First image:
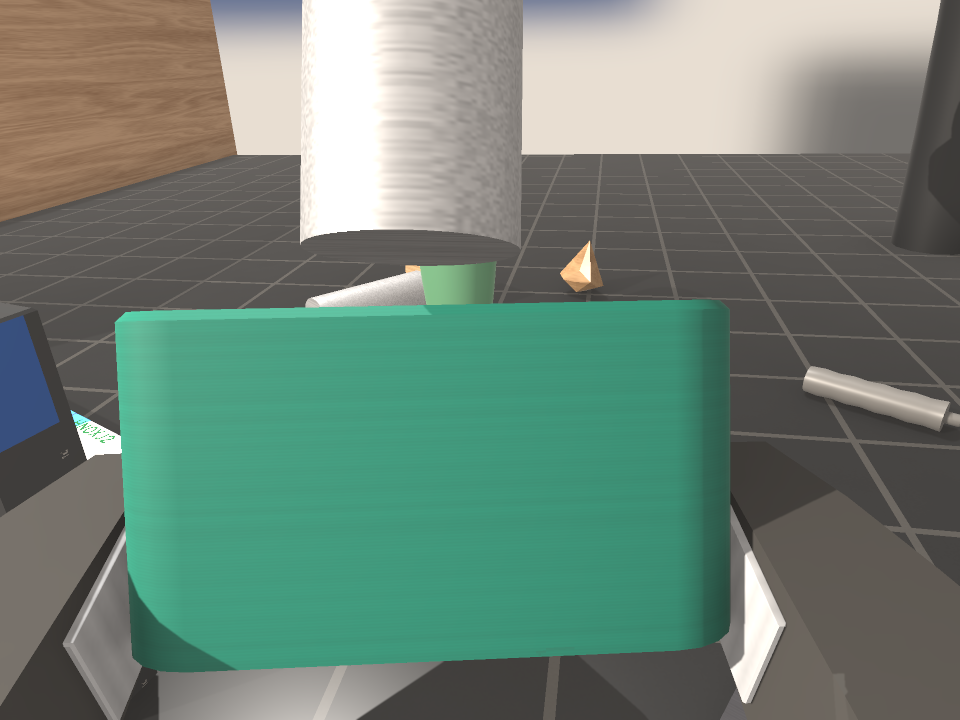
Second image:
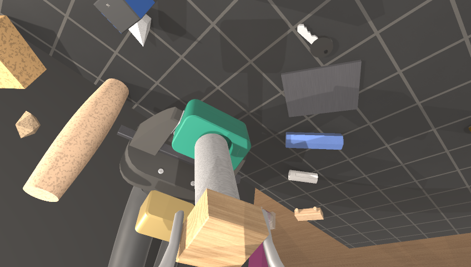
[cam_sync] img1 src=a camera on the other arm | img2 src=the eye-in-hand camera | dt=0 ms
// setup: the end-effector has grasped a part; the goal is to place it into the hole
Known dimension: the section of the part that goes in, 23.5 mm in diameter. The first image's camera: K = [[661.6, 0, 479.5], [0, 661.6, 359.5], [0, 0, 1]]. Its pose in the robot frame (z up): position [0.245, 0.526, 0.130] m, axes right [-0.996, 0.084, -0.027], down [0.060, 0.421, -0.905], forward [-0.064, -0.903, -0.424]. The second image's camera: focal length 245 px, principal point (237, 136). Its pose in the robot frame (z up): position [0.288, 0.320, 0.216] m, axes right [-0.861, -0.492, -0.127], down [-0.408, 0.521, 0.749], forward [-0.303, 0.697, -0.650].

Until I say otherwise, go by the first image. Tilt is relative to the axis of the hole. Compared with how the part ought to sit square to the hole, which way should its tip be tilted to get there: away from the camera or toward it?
Away from the camera
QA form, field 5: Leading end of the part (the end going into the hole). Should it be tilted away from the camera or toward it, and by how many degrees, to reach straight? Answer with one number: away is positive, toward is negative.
3°
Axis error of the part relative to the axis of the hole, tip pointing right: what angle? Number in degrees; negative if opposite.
-2
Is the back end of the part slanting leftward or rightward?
It slants rightward.
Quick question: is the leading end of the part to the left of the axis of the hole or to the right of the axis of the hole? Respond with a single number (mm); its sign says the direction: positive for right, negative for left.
-6
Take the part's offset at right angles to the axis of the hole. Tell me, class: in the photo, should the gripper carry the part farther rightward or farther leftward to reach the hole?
It should carry it farther rightward.
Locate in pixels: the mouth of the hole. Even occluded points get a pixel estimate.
(468, 308)
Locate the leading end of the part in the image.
(412, 250)
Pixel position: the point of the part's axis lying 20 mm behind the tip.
(414, 66)
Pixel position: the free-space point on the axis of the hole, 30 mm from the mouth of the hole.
(461, 20)
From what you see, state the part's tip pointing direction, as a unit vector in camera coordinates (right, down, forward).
[-0.01, 1.00, 0.00]
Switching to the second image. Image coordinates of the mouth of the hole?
(217, 147)
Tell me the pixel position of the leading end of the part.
(211, 147)
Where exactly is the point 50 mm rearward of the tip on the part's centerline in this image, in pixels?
(217, 197)
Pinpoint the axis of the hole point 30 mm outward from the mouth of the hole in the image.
(218, 173)
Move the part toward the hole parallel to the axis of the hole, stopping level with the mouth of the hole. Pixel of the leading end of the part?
(211, 142)
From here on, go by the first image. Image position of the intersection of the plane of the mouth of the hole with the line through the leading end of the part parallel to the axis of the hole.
(413, 310)
